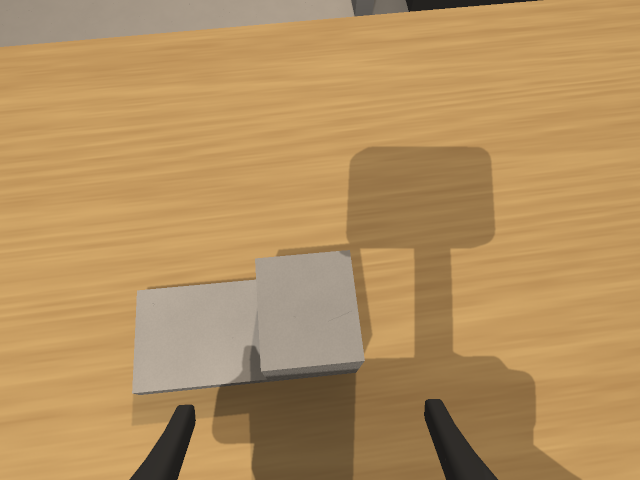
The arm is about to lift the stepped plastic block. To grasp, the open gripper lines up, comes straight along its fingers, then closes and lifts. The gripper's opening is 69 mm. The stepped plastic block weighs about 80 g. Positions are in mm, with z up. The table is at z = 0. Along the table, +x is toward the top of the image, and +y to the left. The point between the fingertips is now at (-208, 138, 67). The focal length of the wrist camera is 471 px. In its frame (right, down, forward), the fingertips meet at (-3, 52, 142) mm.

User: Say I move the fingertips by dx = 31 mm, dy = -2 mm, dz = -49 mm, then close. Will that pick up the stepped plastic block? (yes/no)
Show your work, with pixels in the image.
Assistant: Open fingertips: (234, 341) and (398, 337)
Their height above the table: 18 mm
Way in: clear.
The fingers overlap it by 23 mm from their tips.
Width at the pads: 39 mm
Once gripped, the pads press on it head-on.
Weight: about 80 g
Center of mass: (278, 323)
The pads can hold that.
Answer: yes

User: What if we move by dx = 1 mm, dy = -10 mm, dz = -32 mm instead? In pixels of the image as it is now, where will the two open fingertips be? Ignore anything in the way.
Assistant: (242, 414) and (431, 410)

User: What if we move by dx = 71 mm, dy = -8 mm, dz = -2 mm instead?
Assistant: (238, 204) and (428, 201)

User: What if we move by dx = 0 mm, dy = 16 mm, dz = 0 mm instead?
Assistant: (140, 413) and (370, 408)

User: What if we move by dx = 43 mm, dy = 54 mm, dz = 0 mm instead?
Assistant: (44, 274) and (252, 271)

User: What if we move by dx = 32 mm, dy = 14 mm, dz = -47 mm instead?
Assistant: (195, 335) and (360, 332)

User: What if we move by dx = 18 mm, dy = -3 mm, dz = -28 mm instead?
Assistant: (226, 366) and (412, 362)

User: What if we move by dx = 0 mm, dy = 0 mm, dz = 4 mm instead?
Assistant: (191, 413) and (427, 407)

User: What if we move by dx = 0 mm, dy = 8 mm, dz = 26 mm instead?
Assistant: (138, 409) and (415, 403)
